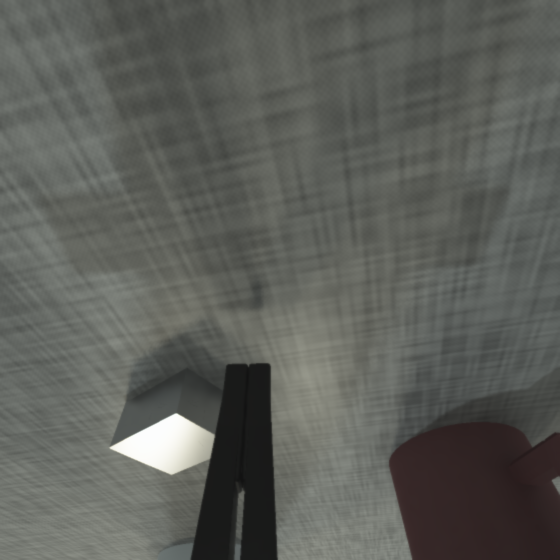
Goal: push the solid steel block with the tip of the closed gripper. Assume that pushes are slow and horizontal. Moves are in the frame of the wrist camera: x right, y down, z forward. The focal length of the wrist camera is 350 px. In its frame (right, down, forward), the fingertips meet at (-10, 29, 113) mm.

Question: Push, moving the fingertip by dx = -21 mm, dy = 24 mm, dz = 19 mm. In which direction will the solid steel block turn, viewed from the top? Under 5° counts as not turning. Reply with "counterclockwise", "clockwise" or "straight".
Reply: straight

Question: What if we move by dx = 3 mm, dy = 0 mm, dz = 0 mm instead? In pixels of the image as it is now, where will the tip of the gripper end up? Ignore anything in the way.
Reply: (259, 370)

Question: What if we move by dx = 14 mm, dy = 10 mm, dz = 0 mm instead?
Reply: (292, 400)

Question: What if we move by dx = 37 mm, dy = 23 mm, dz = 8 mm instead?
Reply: (357, 432)

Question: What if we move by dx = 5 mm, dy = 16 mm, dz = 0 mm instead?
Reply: (263, 420)
